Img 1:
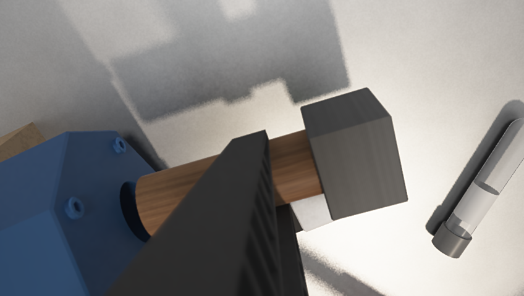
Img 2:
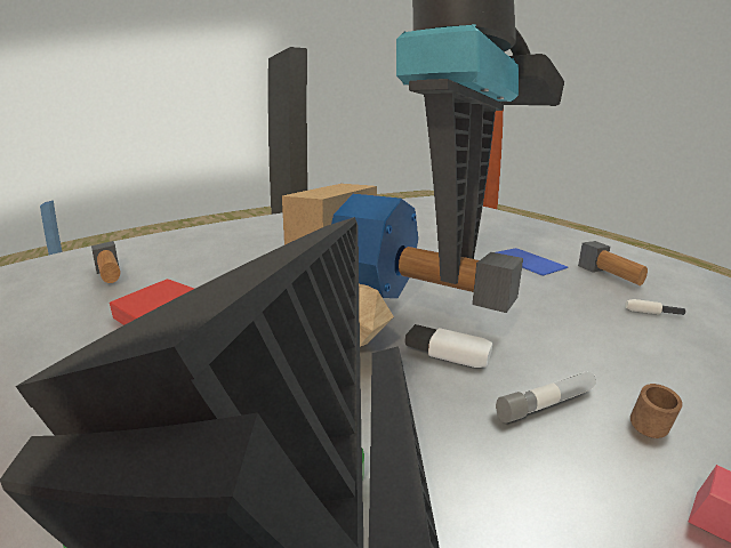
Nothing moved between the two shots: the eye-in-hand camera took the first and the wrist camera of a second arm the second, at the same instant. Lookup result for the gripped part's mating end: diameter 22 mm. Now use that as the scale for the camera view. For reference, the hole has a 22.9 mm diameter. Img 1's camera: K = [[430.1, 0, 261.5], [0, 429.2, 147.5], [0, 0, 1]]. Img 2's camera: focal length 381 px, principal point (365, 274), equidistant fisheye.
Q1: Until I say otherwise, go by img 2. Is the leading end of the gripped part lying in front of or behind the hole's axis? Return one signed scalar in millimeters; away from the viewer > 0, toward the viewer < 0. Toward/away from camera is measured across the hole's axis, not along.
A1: 0.0
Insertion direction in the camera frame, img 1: [-0.91, 0.39, 0.16]
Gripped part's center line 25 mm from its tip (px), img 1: (219, 187)
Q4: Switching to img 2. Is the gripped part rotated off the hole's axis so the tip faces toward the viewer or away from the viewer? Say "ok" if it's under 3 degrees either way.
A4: Away
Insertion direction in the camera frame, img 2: [-0.88, -0.17, 0.44]
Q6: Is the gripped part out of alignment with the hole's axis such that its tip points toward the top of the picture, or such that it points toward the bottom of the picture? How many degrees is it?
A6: 2 degrees up
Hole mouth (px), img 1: (139, 211)
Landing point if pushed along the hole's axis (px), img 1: (139, 211)
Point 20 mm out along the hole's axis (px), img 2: (426, 265)
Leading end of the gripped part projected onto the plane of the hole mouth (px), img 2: (400, 260)
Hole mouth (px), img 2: (400, 260)
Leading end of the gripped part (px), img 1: (151, 206)
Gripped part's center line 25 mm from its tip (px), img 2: (437, 267)
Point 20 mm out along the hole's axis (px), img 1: (190, 190)
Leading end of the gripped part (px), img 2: (406, 261)
